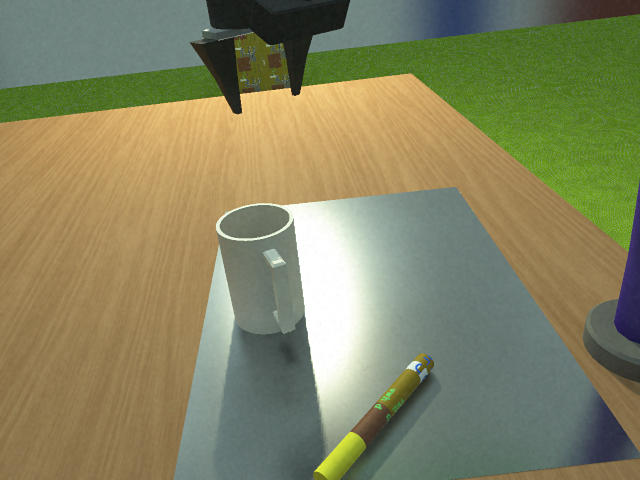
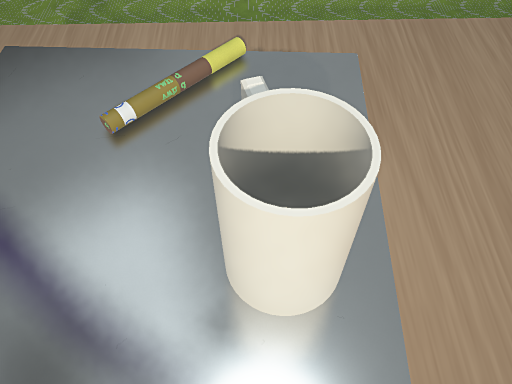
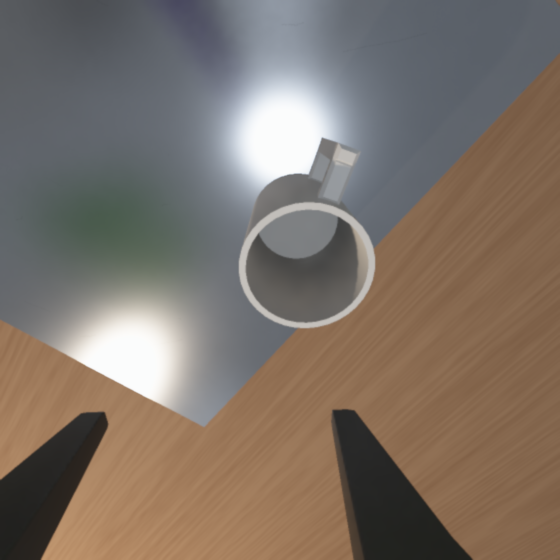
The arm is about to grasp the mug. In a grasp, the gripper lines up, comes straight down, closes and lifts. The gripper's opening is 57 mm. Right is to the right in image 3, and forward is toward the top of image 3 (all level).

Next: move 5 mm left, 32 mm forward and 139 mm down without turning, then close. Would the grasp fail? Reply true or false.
true
